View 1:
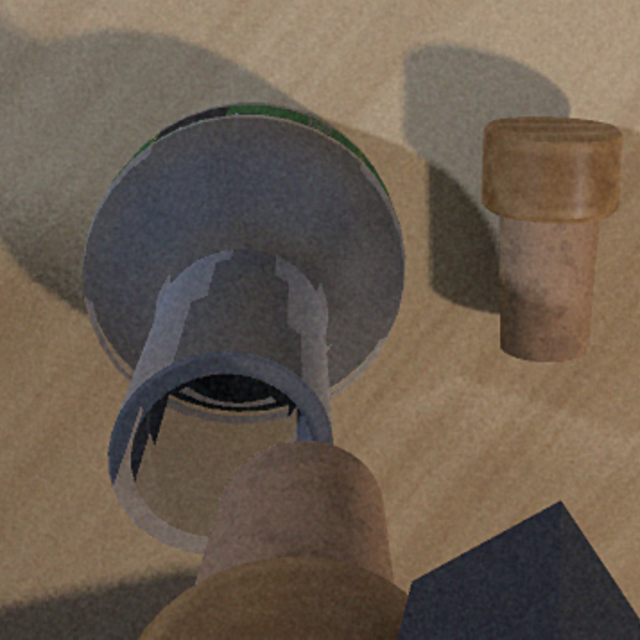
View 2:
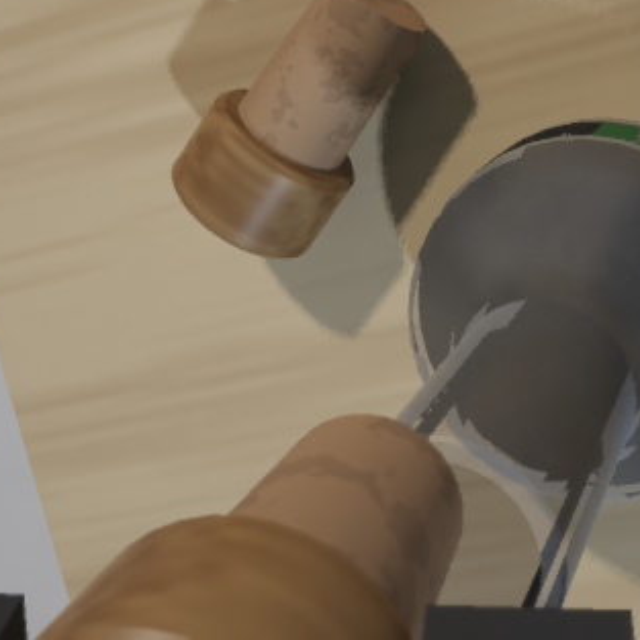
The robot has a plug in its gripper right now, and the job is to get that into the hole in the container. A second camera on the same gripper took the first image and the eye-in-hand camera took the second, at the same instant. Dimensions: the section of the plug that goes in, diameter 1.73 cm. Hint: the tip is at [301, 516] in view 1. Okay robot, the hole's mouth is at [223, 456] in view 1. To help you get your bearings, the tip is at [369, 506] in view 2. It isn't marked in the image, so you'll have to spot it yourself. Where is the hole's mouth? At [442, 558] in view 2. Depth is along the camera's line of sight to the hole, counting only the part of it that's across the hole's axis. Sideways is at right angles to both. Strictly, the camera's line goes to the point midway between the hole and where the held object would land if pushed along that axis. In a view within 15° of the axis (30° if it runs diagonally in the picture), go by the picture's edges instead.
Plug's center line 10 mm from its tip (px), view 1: [297, 575]
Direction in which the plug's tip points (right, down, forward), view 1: [-0.17, -0.22, 0.96]
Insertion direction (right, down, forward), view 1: [-0.22, -0.19, 0.96]
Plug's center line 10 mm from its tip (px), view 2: [330, 567]
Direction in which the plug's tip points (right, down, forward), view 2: [0.20, -0.10, 0.98]
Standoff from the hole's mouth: 7 mm
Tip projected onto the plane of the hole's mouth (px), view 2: [396, 472]
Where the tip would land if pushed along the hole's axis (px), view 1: [301, 484]
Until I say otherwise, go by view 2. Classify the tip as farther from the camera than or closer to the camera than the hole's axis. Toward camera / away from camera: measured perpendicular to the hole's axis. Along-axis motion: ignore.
Closer
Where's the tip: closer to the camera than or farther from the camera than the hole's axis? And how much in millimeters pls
4 mm closer
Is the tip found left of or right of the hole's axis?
Left
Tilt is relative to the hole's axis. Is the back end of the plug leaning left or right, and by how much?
Right, 3°
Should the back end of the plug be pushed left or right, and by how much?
Left, 3°
